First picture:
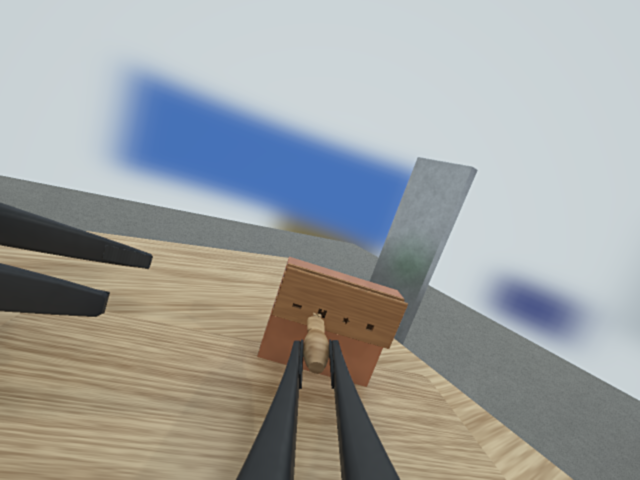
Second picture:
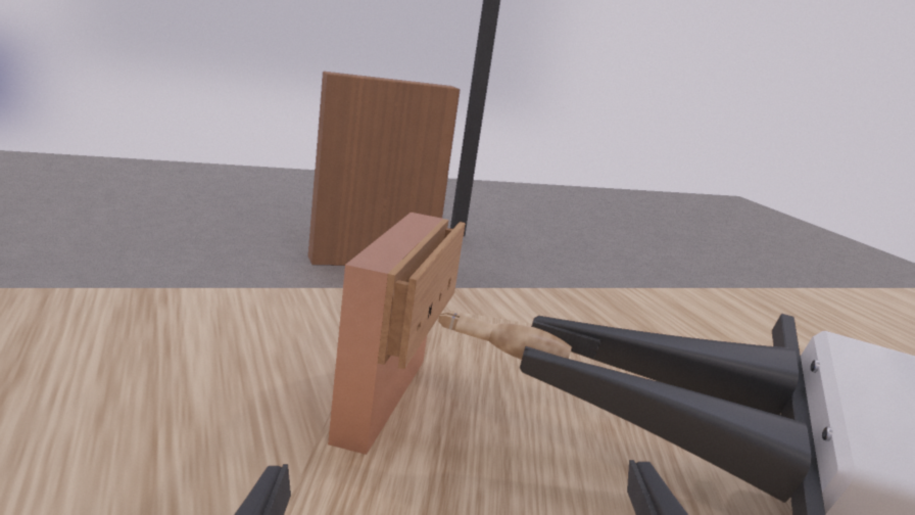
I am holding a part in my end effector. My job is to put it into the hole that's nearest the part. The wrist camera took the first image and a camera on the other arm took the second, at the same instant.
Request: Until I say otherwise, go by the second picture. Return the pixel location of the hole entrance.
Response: (430, 310)
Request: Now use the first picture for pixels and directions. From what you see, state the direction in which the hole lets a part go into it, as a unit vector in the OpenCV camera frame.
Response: [-0.03, -0.23, 0.97]
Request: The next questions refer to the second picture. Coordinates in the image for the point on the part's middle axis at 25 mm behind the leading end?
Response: (499, 335)
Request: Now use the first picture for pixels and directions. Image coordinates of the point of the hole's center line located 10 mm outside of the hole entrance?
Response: (322, 320)
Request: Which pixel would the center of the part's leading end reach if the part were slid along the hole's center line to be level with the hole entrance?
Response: (315, 311)
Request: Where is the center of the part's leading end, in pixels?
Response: (315, 314)
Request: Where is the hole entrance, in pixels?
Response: (321, 313)
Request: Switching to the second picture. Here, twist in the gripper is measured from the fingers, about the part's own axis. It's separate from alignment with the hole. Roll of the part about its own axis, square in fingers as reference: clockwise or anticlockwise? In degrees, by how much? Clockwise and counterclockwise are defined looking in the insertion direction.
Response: Can't tell exactly from this view: somewhere between 31° clockwise and 1° anticlockwise. I'd look again from closer, or from another side.
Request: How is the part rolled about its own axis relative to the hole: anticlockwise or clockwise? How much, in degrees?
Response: Hard to tell from this view: probably between 22° clockwise and 11° anticlockwise. I'd look again from closer, or from another side.
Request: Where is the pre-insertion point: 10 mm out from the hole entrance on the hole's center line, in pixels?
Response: (453, 315)
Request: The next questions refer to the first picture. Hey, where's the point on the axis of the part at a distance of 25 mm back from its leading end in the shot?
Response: (316, 336)
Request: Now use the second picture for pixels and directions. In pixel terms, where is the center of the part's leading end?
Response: (439, 317)
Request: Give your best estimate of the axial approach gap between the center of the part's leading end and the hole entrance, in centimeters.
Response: 0.5 cm
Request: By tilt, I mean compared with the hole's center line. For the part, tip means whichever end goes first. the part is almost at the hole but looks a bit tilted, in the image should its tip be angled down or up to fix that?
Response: its tip should be angled down.
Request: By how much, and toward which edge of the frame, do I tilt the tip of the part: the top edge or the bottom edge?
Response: 4° toward the bottom edge
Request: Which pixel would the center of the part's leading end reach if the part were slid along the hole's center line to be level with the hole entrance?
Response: (427, 314)
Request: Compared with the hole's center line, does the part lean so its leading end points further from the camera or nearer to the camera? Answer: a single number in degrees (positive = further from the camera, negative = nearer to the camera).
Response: -2
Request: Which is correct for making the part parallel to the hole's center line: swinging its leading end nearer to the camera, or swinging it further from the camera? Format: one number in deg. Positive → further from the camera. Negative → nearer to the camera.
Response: 2
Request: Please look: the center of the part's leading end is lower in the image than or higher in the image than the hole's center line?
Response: Lower
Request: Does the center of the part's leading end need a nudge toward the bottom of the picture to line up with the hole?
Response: No
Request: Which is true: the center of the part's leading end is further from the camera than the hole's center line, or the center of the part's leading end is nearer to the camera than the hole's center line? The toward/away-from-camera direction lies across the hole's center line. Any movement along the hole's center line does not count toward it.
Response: Nearer
